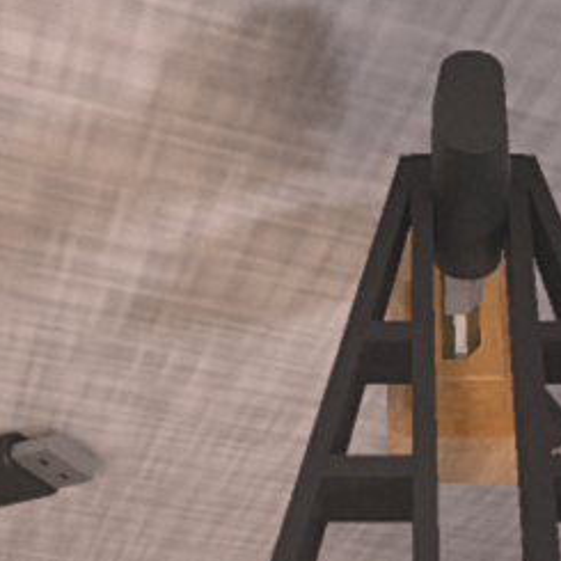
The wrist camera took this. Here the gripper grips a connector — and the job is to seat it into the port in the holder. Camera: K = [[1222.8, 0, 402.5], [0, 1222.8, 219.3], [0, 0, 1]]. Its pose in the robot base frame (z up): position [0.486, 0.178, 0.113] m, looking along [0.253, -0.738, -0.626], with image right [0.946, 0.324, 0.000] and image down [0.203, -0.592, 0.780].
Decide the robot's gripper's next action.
It's lined up and straight, so guide it straight in.
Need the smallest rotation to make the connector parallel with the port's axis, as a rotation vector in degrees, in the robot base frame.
[0, 0, 0]
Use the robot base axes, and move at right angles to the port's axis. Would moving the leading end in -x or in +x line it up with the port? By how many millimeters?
0.1 mm +x
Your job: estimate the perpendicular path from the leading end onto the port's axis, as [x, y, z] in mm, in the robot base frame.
[0.1, 0.0, -0.1]
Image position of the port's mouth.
(460, 311)
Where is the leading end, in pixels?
(462, 268)
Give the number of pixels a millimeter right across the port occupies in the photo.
7.8
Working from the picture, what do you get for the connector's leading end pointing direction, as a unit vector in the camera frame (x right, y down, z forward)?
[0.00, 0.63, 0.78]
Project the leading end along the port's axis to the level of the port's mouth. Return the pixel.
(459, 312)
